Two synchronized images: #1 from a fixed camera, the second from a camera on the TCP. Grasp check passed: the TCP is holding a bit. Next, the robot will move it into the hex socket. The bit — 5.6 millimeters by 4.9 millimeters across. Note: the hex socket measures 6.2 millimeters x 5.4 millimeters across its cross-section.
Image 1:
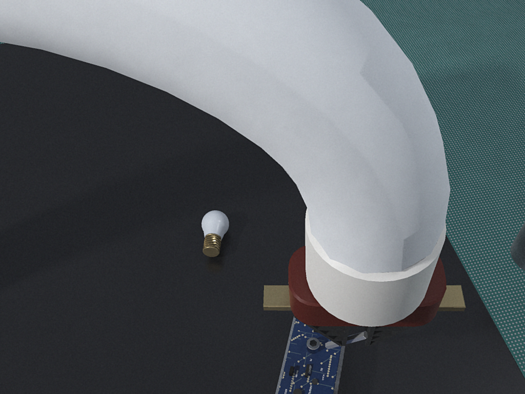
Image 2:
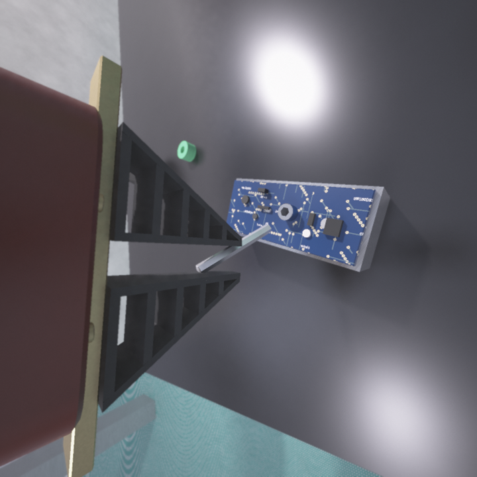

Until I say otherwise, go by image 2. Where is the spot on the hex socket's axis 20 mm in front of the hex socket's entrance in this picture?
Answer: (266, 206)

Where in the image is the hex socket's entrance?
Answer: (284, 211)

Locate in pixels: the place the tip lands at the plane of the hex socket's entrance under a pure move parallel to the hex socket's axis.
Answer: (275, 229)

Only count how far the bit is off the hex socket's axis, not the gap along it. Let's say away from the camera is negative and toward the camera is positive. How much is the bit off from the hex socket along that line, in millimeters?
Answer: -3.5 mm

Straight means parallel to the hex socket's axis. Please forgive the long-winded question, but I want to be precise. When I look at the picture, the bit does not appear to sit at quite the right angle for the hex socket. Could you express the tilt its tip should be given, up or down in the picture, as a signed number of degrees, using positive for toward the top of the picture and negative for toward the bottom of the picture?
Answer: -32°

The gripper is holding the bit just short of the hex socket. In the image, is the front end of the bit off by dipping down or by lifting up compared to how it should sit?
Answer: up

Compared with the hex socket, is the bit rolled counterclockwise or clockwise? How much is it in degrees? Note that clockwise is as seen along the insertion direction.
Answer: Can't tell exactly from this view: somewhere between 3° clockwise and 27° counterclockwise. I'd look again from closer, or from another side.

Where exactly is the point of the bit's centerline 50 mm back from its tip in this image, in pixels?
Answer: (198, 270)

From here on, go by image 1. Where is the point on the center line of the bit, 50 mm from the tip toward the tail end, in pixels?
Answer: (365, 334)

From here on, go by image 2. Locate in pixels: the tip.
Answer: (268, 228)

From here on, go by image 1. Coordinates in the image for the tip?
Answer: (327, 345)

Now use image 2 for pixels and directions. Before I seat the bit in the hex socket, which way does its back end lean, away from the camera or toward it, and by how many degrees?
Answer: Away from the camera, by 9 degrees.

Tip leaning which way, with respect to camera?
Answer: Toward the camera.

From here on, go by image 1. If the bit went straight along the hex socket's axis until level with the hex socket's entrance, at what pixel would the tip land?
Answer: (327, 350)

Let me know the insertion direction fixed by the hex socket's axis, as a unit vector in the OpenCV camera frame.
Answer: [0.05, 0.66, 0.75]

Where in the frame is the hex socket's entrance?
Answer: (313, 343)
